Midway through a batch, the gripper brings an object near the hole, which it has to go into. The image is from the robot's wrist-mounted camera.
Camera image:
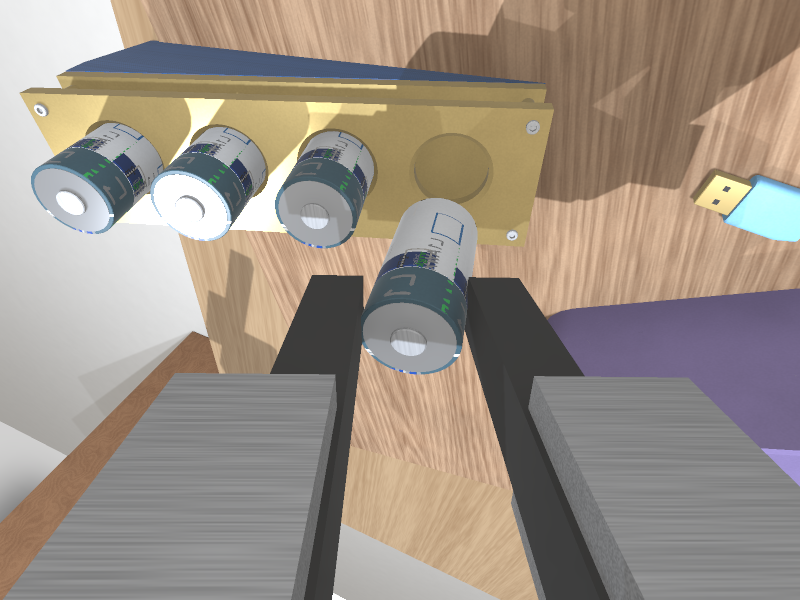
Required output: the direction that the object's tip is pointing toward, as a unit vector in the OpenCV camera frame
[0.20, -0.63, 0.75]
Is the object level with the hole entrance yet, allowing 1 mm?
No
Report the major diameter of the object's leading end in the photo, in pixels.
79 px
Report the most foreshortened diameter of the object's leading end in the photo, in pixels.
67 px
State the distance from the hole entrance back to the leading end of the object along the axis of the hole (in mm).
24.2 mm
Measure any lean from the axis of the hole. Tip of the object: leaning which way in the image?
Right
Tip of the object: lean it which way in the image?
Left
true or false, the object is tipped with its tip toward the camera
false
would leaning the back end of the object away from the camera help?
yes
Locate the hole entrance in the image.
(450, 174)
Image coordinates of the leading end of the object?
(437, 233)
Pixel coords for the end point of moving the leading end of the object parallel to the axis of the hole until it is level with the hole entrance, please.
(441, 196)
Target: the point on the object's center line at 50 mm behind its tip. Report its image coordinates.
(408, 339)
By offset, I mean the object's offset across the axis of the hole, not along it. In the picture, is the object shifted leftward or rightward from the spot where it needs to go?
It's shifted leftward.
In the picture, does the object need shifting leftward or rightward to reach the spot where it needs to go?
It needs shifting rightward.
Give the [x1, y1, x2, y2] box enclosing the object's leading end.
[399, 197, 477, 265]
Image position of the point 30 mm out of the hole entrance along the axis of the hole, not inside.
(447, 220)
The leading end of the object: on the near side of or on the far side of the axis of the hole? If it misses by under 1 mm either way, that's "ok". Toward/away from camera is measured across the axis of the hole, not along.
Far side
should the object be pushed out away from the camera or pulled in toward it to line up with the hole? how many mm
pulled in toward the camera, 8.9 mm
